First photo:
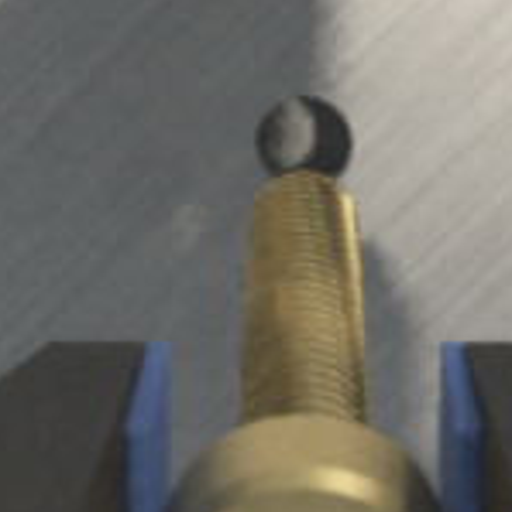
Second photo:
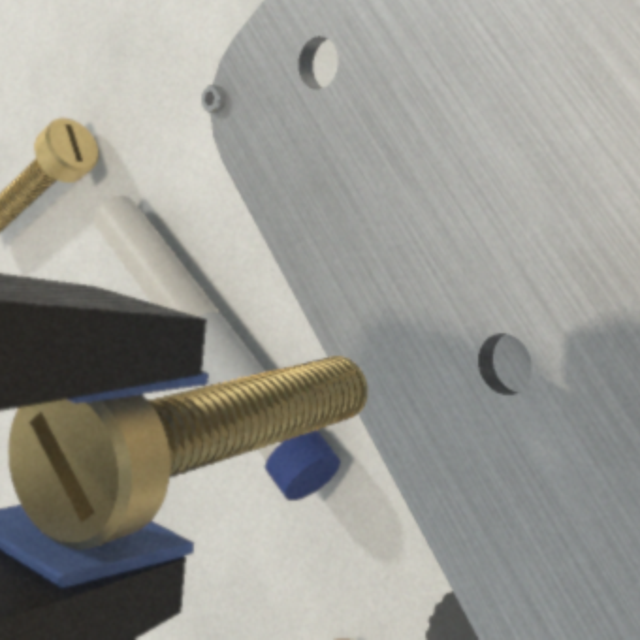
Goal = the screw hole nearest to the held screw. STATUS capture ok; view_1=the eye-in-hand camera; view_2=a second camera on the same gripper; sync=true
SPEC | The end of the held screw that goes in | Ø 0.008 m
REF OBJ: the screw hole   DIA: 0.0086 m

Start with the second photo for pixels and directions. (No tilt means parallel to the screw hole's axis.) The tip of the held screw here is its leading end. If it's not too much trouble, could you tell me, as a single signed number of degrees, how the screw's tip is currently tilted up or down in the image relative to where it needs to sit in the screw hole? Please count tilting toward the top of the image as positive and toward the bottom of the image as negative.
+4°

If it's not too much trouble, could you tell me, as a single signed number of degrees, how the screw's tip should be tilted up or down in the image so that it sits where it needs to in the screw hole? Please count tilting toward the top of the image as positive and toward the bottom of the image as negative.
-4°

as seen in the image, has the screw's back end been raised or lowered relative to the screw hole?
it's been lowered.

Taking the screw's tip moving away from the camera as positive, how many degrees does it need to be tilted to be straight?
-11°
